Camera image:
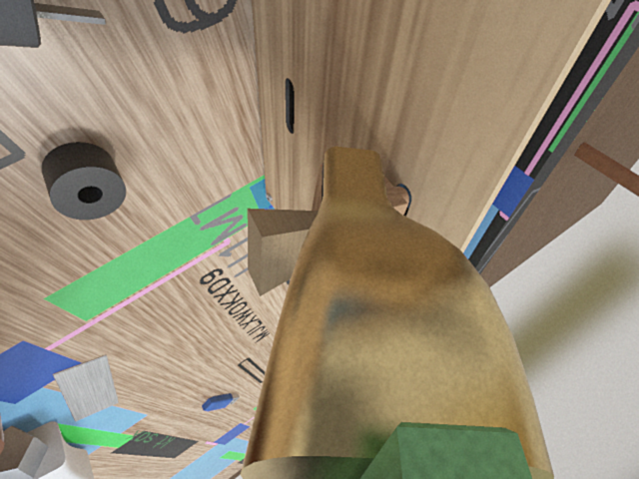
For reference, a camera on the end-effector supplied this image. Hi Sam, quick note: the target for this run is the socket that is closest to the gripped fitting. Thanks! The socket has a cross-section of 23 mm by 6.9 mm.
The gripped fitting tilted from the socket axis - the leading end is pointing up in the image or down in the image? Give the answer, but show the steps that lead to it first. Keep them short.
Leading end at [394, 216]
30 mm back along its center line: [304, 241]
If it were straight, that would be at [309, 257]
The difference has a component of 17.0 px up in the image
At about 3.73 px/mm, that's 17.0 / 3.73 = 4.6 mm
Its rear end leans asin(4.6 / 30) = 9° that way, so its leading end points down in the image
=> down
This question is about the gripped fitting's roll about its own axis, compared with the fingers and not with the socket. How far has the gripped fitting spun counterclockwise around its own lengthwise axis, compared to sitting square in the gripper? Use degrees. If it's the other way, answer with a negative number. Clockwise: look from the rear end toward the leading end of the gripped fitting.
-4
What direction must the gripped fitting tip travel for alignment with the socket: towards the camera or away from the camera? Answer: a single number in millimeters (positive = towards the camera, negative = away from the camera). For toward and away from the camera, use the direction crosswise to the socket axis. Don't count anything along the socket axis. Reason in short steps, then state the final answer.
Leading end at [394, 216], socket at [397, 214]
Gap along the axis ≈ 1.3 mm
Pushed straight in, it lands at [398, 214]
Its miss has a component of 0.3 px towards the camera
Scale that way ≈ 1.91 px/mm
Offset = 0.3 / 1.91 = 0.2 mm
=> -0.2
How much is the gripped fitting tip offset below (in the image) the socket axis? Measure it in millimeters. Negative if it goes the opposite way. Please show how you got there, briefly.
Leading end at [394, 216], socket at [397, 214]
Gap along the axis ≈ 1.3 mm
Pushed straight in, it lands at [398, 214]
Its miss has a component of 0.9 px down in the image
Scale that way ≈ 3.32 px/mm
Offset = 0.9 / 3.32 = 0.3 mm
=> +0.3
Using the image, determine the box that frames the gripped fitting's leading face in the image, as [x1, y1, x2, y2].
[382, 187, 408, 241]
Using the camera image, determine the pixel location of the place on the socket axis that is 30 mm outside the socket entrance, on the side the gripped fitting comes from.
[313, 254]
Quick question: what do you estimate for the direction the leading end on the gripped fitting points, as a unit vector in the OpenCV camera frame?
[0.88, -0.25, 0.40]
